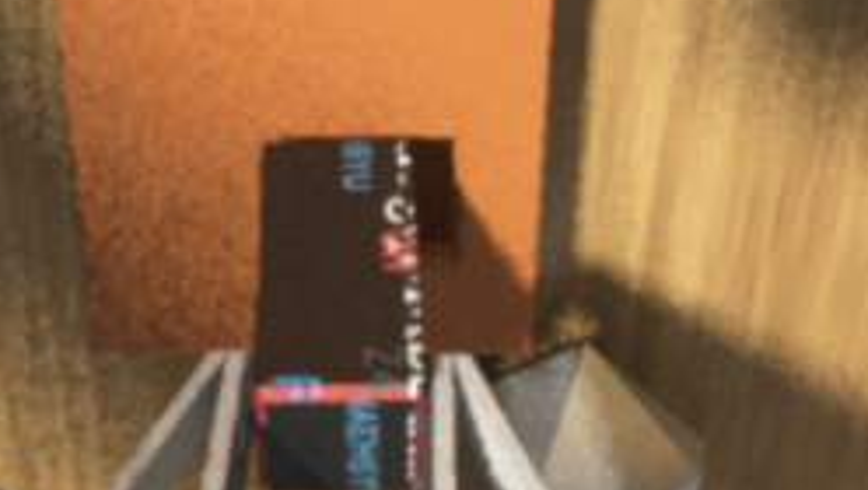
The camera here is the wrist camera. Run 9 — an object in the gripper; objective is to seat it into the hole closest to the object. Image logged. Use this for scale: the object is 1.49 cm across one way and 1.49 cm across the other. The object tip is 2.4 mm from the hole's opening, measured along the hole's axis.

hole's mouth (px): (380, 204)
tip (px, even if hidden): (336, 187)
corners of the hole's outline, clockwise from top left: (305, 144), (455, 144), (452, 260), (309, 260)
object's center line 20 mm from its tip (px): (338, 331)
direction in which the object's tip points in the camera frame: [-0.03, -0.64, 0.77]
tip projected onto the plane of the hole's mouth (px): (337, 174)

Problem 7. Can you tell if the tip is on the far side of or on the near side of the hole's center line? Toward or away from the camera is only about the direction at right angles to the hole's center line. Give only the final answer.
near side

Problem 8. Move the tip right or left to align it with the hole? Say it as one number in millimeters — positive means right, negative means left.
+4.7

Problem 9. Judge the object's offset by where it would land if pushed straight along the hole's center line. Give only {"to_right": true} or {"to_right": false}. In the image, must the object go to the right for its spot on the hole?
{"to_right": true}

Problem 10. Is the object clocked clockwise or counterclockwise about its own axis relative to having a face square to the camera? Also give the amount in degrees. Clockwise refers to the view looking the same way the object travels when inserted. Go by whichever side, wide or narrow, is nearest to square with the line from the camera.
1 degree counterclockwise

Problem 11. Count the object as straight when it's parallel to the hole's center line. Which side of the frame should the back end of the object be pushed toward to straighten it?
Left

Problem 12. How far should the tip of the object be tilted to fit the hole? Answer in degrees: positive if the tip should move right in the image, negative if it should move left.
+2°

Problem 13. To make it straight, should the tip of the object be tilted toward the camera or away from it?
The tip should be tilted 6° away from the camera.

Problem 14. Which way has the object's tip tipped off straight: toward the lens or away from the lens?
Toward the lens, by 6°.
